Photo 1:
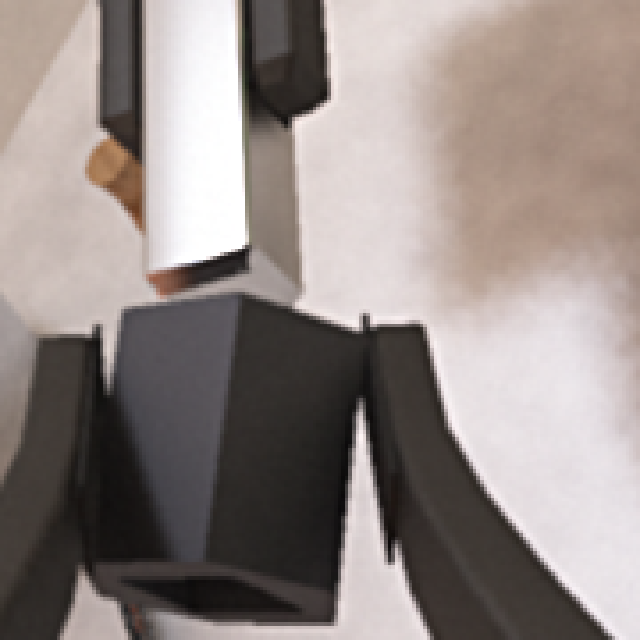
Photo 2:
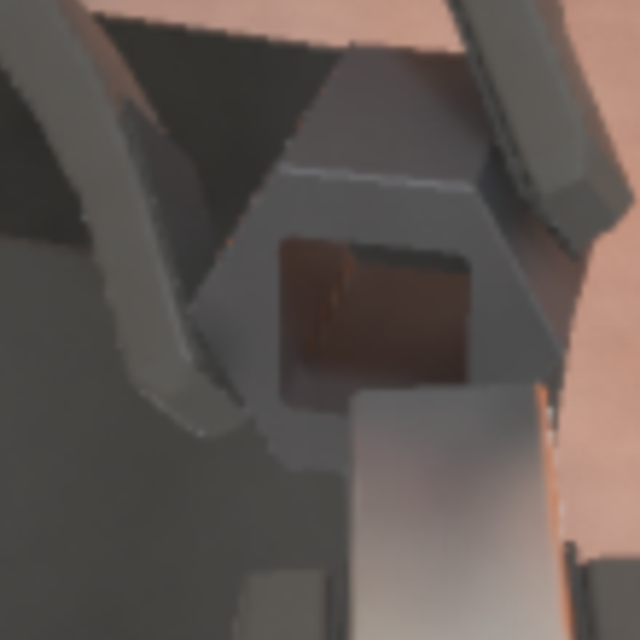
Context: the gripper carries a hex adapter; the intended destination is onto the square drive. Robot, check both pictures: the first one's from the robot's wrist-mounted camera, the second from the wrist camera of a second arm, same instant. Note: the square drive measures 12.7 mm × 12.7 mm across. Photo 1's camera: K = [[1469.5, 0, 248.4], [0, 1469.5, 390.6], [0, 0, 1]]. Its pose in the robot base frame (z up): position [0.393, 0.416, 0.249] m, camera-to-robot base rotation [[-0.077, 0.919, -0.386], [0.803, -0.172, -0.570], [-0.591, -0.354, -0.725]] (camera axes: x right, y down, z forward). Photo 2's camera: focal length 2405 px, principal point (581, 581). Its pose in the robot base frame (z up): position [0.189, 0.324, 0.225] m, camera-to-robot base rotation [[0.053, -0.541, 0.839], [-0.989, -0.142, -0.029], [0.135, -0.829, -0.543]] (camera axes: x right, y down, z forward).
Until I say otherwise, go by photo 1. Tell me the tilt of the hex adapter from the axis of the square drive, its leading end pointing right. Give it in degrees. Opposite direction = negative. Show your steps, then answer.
Leading end at (246, 345)
20 mm back along its center line: (219, 546)
If it were straight, that would be at (254, 542)
The difference has a component of 35.6 px left
At about 10.99 px/mm, that's 35.6 / 10.99 = 3.2 mm
Its back end leans asin(3.2 / 20) = 9° that way, so its leading end points right
So: 9
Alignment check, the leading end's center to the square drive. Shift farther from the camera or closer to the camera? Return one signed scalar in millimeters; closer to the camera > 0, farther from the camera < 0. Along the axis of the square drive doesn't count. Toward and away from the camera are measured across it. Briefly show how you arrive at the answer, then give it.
Photo 1: leading end at (246, 345), square drive at (225, 303)
Photo 2: leading end at (373, 333), square drive at (451, 458)
Let g be the gap along the axis, d the offset away from photo 1's camera, and s the offset to the right in photo 1
s ≈ 1.9 mm
In photo 1 it looks 4.2 mm out along the axis: 0.88 g + 0.48 d = 4.2
In photo 2 it looks 8.7 mm out along the axis: 0.48 g - 0.78 d - 0.4 s = 8.7
Solving: g = 8.5 mm, d = -6.9 mm
So: -6.9
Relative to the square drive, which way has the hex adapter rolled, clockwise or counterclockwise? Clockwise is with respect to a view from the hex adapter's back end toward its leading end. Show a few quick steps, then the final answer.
Across its leading end, its midline runs from (143, 357) to (359, 332)
Matched to the square drive, that would run from (139, 354) to (363, 335)
So it's rolled about 4° counterclockwise
So: Counterclockwise
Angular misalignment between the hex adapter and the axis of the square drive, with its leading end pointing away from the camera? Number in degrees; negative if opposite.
-5
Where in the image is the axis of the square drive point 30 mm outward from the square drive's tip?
(235, 582)
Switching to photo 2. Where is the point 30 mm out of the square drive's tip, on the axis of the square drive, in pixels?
(442, 269)
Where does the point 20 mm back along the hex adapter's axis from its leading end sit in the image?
(423, 216)
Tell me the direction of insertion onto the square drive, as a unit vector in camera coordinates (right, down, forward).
[0.07, 0.53, -0.85]
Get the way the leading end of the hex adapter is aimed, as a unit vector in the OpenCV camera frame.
[-0.12, 0.52, -0.84]
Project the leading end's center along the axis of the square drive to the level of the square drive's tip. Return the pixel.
(372, 391)
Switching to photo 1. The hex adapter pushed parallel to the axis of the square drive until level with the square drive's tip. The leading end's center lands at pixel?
(243, 268)
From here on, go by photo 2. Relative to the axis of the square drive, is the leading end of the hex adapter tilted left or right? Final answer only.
Left
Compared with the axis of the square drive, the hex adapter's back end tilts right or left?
Right
